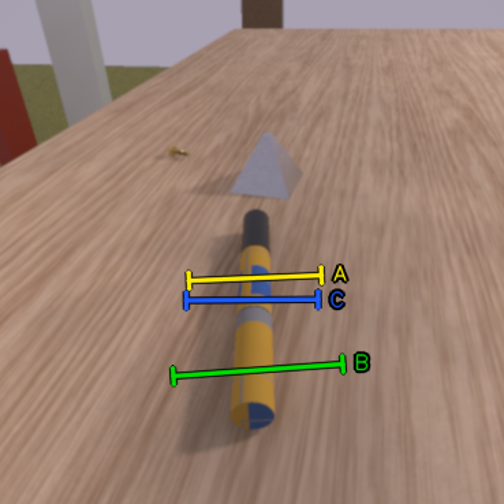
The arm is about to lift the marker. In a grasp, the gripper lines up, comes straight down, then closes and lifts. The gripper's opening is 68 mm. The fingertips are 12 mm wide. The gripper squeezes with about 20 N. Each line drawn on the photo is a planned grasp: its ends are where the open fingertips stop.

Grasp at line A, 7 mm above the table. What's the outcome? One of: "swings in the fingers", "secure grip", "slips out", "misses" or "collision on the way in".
secure grip
